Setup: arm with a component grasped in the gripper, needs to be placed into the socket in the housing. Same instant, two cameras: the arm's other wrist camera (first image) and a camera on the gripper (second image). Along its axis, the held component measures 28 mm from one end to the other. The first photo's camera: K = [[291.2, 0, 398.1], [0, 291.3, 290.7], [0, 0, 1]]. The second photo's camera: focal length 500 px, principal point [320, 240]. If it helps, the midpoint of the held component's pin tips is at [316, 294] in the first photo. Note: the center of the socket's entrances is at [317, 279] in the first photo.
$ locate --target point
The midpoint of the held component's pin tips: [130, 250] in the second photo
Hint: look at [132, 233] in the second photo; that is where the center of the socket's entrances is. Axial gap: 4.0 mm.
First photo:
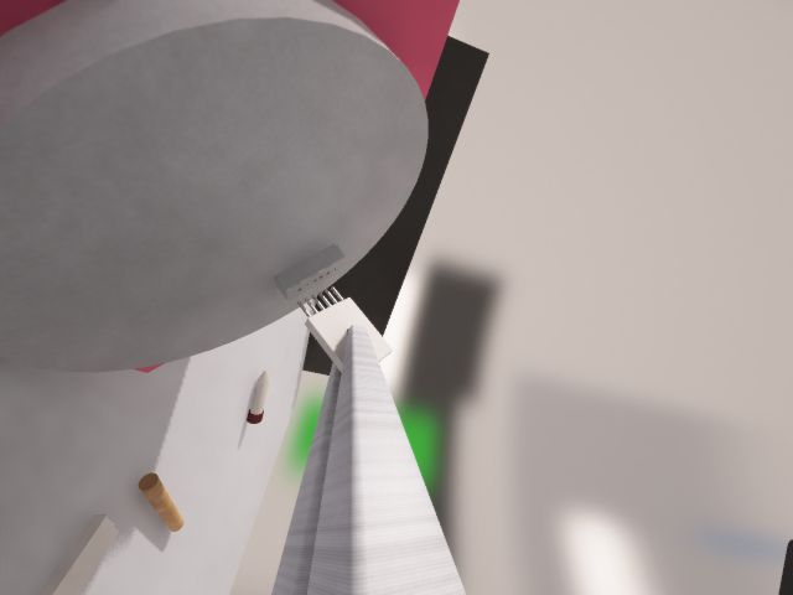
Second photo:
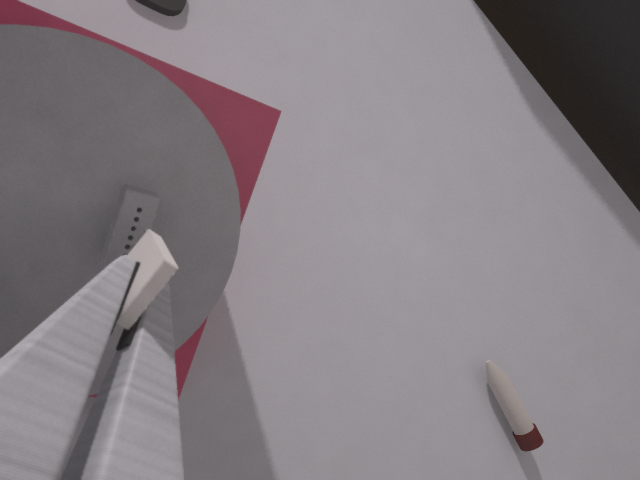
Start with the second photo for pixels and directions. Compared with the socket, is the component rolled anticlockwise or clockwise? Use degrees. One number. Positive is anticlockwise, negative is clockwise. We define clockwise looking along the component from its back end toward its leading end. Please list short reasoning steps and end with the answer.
Across its leading end, its midline runs from [113, 271] to [147, 229]
Matched to the socket, that would run from [122, 275] to [138, 225]
So it's rolled about 21° clockwise
Answer: -21

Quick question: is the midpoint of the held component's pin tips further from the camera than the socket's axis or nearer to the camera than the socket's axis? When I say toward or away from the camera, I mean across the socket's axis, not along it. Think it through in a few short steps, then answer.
The second photo: leading end at [130, 250], socket at [132, 233]
The first photo: leading end at [316, 294], socket at [317, 279]
Let g be the gap along the axis, d the offset away from the second photo's camera, and s the offset to the right in the second photo
s ≈ -2.2 mm
In the second photo it looks 3.7 mm out along the axis: 0.35 g + 0.94 d + 0.02 s = 3.7
In the first photo it looks 3.4 mm out along the axis: 0.94 g + 0.14 d + 0.32 s = 3.4
Solving: g = 4.0 mm, d = 2.5 mm
Answer: further

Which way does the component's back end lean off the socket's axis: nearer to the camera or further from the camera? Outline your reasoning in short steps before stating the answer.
If it were straight, the component would be seen about 22° from end-on
It's seen about 20° from end-on
Its back end leans 22 - 20 = 2° nearer to the camera, so its leading end points further from the camera
Answer: nearer
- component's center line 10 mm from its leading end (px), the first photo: [335, 319]
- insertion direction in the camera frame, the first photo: [-0.62, -0.77, 0.15]
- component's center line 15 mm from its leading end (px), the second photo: [138, 272]
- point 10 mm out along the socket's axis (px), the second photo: [138, 246]
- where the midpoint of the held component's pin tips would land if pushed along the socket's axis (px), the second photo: [127, 245]
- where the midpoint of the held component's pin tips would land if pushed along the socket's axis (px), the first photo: [308, 284]

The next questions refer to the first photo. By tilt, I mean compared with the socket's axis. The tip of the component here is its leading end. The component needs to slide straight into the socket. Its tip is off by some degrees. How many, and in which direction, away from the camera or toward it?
2 degrees, away from the camera.
